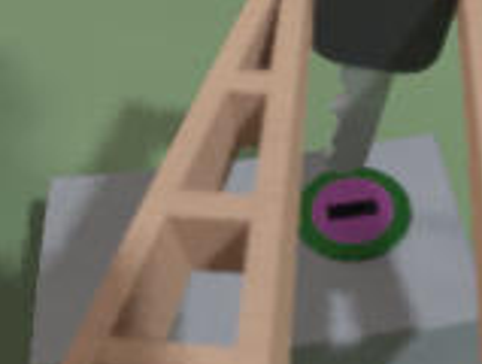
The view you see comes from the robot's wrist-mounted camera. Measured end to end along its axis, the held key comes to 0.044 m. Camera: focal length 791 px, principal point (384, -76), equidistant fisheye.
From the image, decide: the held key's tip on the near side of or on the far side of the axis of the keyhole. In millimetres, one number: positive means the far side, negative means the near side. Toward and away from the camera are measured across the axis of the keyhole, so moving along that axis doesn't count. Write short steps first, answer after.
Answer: Tip at (338, 166), keyhole at (352, 209)
Gap along the axis ≈ 9.0 mm
Pushed straight in, it lands at (341, 197)
Its miss has a component of 13.3 px to the far side
Scale that way ≈ 4.53 px/mm
Offset = 13.3 / 4.53 = 2.9 mm
Answer: 2.9
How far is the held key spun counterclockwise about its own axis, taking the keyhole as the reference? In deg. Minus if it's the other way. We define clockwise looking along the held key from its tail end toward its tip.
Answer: -11
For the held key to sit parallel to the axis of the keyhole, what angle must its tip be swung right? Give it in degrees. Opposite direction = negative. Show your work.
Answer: Tip at (338, 166)
30 mm back along its center line: (375, 35)
If it were straight, that would be at (326, 36)
The difference has a component of 49.4 px right
At about 6.95 px/mm, that's 49.4 / 6.95 = 7.1 mm
Its tail end leans asin(7.1 / 30) = 14° that way, so its tip points left
Answer: 14
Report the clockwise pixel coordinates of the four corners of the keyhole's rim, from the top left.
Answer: (325, 205), (376, 198), (379, 213), (328, 221)
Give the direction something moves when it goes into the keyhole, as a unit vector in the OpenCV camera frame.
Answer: [0.02, 0.83, 0.56]
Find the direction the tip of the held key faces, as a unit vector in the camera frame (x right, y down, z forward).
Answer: [-0.22, 0.83, 0.52]
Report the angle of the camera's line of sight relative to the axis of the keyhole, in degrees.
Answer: 35
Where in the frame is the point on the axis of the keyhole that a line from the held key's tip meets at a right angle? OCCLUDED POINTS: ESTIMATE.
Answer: (350, 179)
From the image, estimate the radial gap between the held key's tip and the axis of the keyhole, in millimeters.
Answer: 3.4
